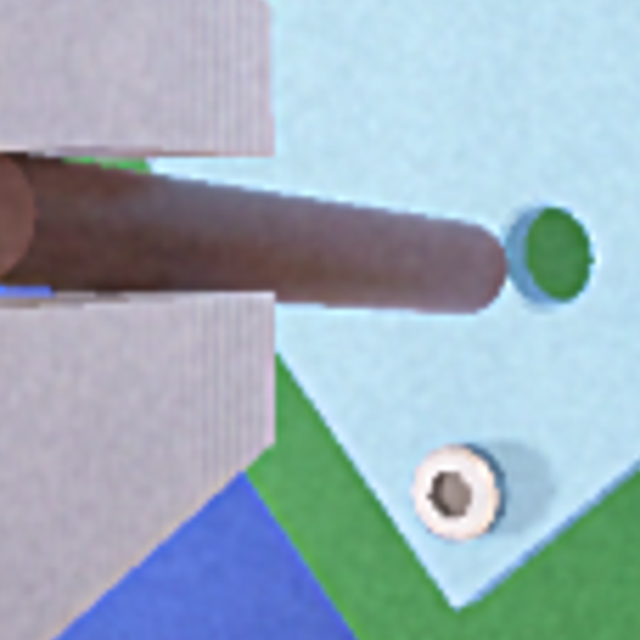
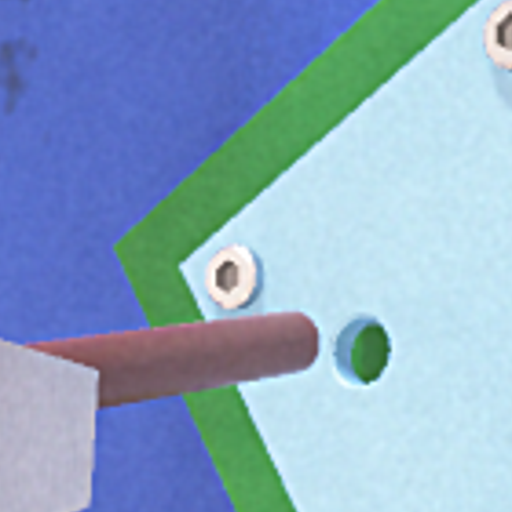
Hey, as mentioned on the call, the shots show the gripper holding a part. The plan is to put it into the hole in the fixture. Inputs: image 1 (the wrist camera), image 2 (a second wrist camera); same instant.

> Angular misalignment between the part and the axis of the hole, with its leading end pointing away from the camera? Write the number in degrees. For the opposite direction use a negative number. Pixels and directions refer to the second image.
8

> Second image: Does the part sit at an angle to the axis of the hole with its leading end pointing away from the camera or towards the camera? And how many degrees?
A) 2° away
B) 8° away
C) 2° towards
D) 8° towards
B

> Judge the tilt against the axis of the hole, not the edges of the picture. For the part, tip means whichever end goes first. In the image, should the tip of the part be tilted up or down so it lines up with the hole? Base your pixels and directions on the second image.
down

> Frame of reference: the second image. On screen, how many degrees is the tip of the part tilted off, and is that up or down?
8°, up
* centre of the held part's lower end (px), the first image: (462, 268)
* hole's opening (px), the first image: (545, 256)
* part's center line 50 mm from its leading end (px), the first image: (51, 223)
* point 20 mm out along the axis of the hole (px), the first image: (380, 288)
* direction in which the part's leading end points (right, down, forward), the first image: [0.28, 0.03, 0.96]
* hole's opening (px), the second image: (359, 351)
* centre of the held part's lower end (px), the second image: (292, 341)
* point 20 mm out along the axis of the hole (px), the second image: (222, 332)
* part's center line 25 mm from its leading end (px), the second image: (129, 367)
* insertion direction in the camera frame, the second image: [0.66, 0.01, 0.75]
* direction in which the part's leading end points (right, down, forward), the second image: [0.56, -0.16, 0.81]
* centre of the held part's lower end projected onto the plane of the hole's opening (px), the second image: (361, 351)
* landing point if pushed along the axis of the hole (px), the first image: (544, 252)

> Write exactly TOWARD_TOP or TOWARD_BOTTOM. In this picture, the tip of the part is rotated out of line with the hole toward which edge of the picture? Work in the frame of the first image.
TOWARD_BOTTOM

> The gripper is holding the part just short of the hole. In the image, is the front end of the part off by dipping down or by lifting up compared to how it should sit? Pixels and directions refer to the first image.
down
